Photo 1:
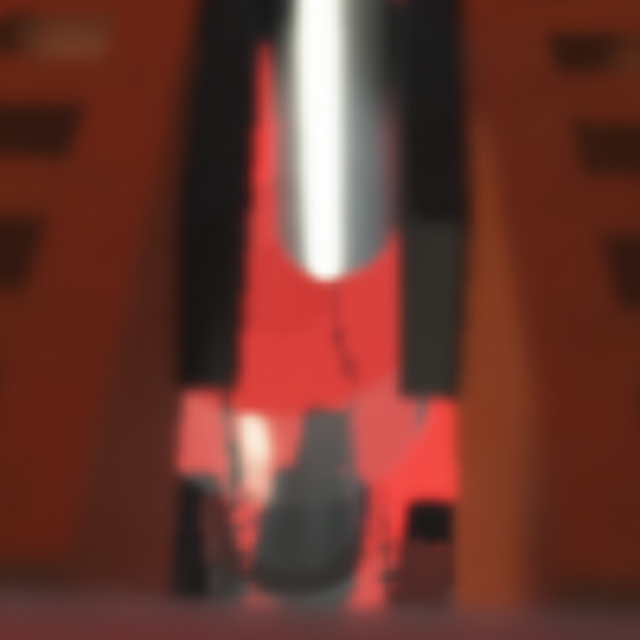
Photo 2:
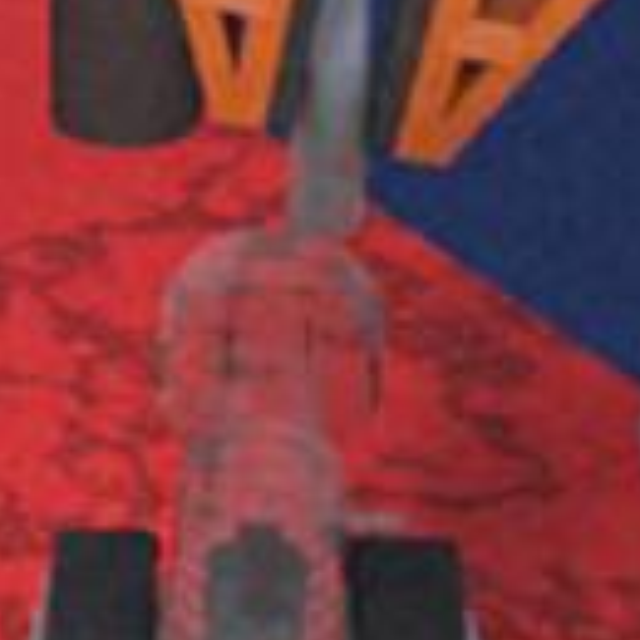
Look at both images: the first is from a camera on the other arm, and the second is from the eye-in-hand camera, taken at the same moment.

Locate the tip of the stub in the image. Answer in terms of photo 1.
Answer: (335, 226)
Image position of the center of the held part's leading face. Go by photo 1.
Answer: (282, 289)
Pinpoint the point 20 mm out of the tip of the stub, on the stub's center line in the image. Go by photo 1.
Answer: (339, 450)
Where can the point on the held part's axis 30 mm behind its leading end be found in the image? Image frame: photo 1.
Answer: (301, 597)
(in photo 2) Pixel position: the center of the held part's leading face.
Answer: (270, 321)
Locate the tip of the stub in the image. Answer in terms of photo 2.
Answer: (326, 209)
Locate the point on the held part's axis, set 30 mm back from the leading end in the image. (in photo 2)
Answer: (257, 571)
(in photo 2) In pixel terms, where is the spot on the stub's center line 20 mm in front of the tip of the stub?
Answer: (317, 360)
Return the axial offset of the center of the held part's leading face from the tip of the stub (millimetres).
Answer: 10.5 mm
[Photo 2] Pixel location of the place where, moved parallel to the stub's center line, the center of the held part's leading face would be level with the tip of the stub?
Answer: (276, 245)
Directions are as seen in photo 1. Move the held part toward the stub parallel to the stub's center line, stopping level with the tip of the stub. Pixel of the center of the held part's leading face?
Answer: (276, 164)
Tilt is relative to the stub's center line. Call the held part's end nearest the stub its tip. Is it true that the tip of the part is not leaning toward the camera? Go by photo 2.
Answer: Yes
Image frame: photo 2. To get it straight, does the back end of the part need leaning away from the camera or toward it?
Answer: Away from the camera
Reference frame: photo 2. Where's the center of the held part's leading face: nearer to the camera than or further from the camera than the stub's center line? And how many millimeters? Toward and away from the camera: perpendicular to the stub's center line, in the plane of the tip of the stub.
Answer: further, 3.5 mm
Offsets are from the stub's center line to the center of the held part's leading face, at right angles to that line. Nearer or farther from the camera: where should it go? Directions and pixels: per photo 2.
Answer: nearer
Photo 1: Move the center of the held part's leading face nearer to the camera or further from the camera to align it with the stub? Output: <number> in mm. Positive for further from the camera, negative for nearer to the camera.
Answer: -4.2
